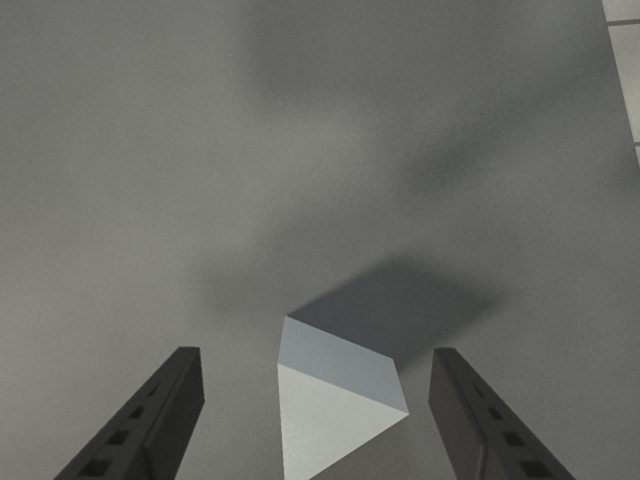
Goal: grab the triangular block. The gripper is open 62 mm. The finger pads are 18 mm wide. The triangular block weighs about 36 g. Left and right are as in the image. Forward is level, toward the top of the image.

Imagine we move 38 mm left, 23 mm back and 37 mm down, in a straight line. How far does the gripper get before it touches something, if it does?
About 31 mm
